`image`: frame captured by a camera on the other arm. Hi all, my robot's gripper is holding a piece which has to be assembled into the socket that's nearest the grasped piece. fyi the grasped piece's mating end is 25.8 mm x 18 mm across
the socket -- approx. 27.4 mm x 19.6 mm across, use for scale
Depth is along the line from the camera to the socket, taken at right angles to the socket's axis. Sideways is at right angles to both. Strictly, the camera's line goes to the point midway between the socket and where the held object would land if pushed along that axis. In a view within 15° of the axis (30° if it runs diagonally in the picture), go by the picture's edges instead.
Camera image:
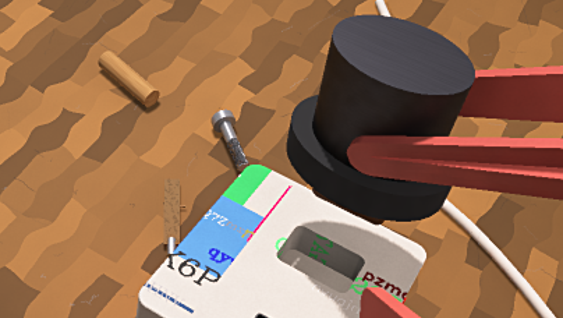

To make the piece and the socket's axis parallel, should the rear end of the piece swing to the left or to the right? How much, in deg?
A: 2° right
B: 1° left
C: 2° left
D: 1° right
A

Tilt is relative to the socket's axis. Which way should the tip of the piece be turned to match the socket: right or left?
Left

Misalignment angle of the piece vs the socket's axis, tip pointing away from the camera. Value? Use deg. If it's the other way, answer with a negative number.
10

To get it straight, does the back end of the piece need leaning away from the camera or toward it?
Away from the camera

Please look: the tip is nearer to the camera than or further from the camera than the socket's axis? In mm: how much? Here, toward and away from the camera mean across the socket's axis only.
Further, 12.2 mm

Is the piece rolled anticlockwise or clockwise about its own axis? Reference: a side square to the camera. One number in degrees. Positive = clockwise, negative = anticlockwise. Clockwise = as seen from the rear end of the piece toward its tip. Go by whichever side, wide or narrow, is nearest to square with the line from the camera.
10
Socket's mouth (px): (320, 258)
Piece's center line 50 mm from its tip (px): (389, 91)
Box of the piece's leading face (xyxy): [311, 160, 399, 227]
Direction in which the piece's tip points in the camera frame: [0.01, 0.57, 0.82]
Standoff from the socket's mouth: 23.6 mm
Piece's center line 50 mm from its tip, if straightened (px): (402, 74)
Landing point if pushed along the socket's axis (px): (337, 237)
